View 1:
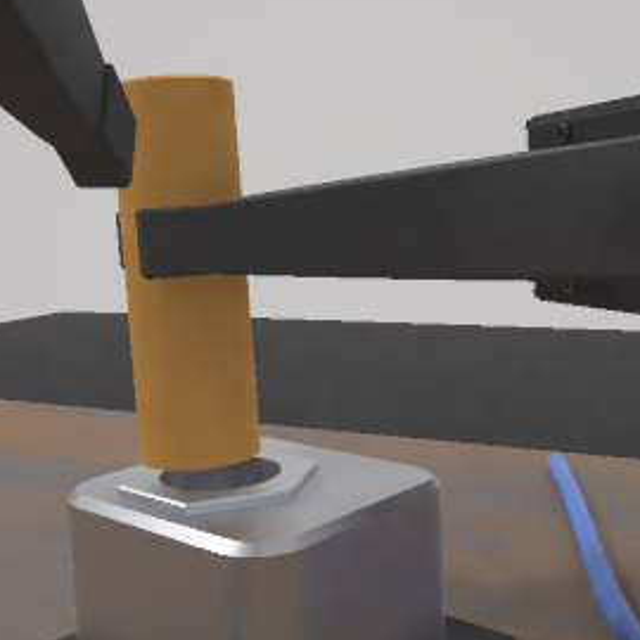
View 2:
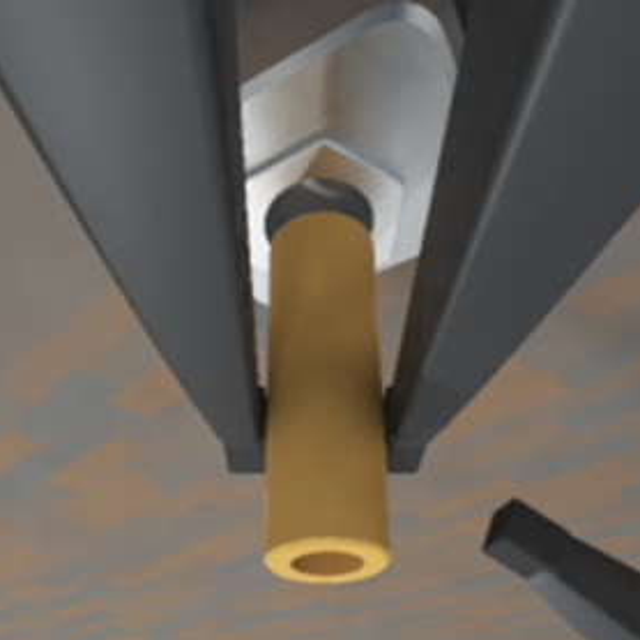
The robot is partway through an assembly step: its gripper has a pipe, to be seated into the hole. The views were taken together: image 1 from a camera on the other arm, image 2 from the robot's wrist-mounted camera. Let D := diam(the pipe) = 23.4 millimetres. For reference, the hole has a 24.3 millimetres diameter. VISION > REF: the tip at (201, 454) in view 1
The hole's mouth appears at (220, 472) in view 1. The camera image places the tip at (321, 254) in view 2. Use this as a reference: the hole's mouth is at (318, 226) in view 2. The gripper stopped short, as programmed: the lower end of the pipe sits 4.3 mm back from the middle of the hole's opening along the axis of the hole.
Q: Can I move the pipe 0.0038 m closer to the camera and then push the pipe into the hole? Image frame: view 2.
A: Yes. It's already straight, so go ahead.
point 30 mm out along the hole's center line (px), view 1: (212, 324)
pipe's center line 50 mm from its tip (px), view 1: (180, 200)
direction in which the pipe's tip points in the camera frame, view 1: [0.06, 0.99, 0.10]
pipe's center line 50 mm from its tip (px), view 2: (325, 456)
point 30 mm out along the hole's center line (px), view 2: (324, 338)
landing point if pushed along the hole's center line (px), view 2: (320, 239)
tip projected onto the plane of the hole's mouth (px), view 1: (202, 475)
